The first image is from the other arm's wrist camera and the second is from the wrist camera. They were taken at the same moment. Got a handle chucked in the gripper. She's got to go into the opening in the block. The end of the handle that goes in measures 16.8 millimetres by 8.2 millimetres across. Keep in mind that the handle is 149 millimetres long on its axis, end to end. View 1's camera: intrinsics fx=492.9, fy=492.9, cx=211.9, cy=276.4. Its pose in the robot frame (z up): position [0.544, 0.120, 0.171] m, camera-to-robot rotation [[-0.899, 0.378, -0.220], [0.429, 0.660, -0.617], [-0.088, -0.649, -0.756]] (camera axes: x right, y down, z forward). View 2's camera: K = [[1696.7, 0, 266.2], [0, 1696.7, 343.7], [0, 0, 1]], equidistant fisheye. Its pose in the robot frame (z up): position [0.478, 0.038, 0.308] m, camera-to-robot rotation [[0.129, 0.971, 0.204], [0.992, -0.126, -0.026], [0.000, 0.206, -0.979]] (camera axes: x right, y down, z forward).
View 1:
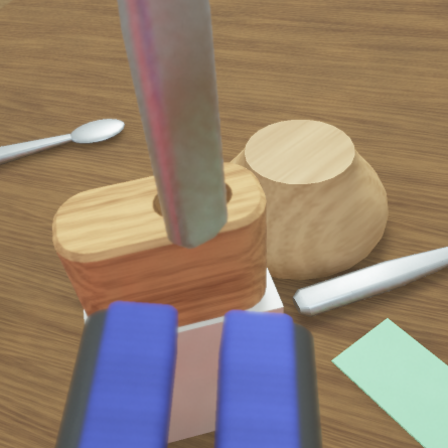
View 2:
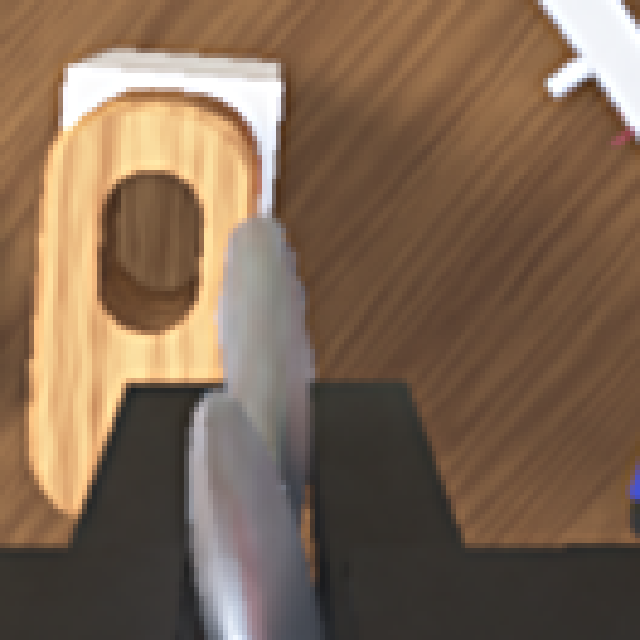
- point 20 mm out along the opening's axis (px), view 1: (182, 136)
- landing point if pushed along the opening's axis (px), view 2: (266, 272)
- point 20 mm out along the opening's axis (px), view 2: (139, 277)
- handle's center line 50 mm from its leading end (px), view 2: (267, 349)
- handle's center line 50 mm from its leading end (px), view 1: (170, 41)
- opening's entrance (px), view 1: (192, 198)

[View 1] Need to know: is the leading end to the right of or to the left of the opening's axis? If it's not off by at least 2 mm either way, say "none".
none
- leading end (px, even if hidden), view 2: (266, 272)

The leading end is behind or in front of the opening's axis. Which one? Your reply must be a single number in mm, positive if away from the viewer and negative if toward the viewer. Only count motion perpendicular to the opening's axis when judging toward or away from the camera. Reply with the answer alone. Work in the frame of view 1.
-16.0

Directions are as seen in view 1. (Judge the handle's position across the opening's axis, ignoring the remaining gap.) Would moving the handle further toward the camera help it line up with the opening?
No
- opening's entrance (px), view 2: (150, 252)
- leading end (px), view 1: (199, 237)

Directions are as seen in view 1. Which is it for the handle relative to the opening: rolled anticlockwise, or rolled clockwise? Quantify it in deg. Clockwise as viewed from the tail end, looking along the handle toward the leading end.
anticlockwise, 20°

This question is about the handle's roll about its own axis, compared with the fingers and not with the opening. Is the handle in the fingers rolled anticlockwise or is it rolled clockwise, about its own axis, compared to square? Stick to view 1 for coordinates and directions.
anticlockwise
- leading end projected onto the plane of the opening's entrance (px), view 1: (199, 237)

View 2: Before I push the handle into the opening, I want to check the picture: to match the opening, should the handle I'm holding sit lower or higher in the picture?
higher

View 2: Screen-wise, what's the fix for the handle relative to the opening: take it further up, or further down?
Take it further up on the screen.

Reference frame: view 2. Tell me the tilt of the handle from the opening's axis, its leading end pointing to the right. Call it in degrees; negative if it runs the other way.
0

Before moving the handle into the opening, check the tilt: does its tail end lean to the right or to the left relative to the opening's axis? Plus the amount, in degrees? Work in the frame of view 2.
0°
